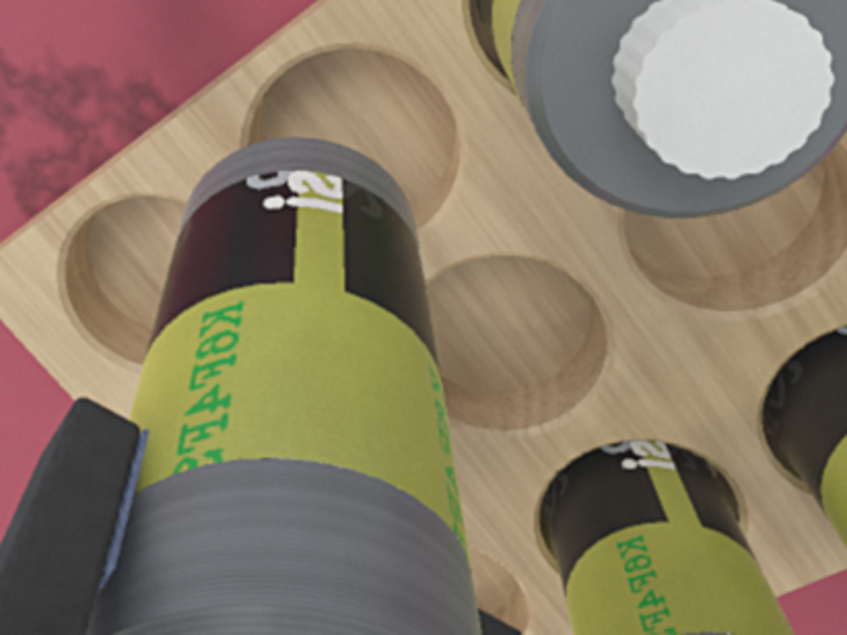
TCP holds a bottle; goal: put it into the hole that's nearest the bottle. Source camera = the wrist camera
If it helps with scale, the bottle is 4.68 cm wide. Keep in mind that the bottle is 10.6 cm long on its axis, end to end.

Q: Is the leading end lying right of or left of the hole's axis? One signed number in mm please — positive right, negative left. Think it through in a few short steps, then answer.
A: Leading end at [298, 234], hole at [351, 154]
Gap along the axis ≈ 41.8 mm
Pushed straight in, it lands at [318, 164]
Its miss has a component of 30.5 px left
Scale that way ≈ 4.06 px/mm
Offset = 30.5 / 4.06 = 7.5 mm
Answer: -7.5
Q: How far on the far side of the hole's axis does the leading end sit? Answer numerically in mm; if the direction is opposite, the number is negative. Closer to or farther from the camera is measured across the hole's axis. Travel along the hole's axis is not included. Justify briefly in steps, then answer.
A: Leading end at [298, 234], hole at [351, 154]
Gap along the axis ≈ 41.8 mm
Pushed straight in, it lands at [318, 164]
Its miss has a component of 16.6 px away from the camera
Scale that way ≈ 3.82 px/mm
Offset = 16.6 / 3.82 = 4.3 mm
Answer: 4.3
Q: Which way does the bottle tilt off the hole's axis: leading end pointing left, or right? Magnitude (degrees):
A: Left, 7°
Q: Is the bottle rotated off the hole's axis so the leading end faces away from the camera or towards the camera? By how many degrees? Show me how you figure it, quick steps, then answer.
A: If it were straight, the bottle would be seen about 25° from end-on
It's seen about 35° from end-on
Its tail end leans 35 - 25 = 10° away from the camera, so its leading end points towards the camera
Answer: Towards, 10°
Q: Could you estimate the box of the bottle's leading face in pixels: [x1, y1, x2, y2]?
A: [193, 142, 405, 315]
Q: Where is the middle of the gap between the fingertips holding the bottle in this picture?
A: [289, 550]
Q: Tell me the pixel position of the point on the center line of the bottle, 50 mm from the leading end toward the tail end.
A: [288, 428]
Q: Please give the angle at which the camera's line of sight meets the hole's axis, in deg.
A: 19°
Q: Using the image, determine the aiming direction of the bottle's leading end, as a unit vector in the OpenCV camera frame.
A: [0.05, -0.50, 0.86]
